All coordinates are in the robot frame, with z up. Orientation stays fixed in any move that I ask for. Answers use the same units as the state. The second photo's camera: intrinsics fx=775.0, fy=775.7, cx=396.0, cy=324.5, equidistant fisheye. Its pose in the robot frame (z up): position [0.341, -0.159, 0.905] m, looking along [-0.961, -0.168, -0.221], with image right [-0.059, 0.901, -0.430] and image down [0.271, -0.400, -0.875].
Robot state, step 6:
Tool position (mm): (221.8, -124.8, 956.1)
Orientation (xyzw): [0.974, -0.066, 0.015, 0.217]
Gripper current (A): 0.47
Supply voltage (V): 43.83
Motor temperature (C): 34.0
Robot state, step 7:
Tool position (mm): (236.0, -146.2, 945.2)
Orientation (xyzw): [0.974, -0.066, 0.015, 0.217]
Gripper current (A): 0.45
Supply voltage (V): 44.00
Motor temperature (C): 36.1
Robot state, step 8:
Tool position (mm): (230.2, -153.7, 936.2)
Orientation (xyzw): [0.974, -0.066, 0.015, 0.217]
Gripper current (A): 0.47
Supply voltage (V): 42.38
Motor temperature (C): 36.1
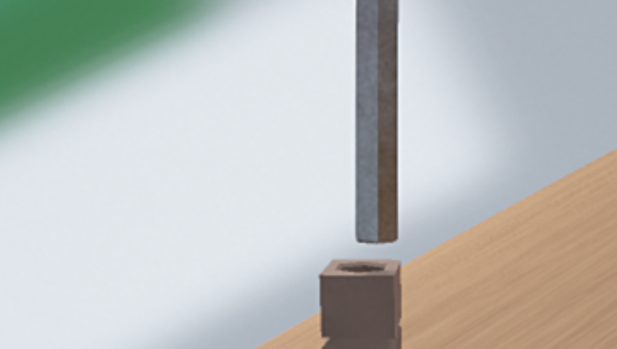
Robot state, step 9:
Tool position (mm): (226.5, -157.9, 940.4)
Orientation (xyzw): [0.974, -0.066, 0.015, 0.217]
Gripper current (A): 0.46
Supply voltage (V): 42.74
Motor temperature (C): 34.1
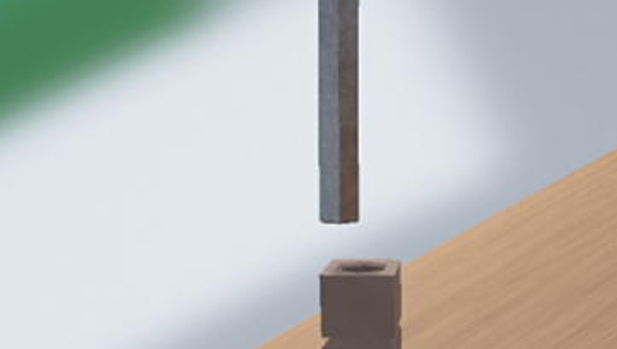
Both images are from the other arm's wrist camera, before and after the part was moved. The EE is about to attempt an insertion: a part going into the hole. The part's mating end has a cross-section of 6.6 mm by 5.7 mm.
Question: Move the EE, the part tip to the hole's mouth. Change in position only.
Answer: (0.7, 0.2, -7.2)
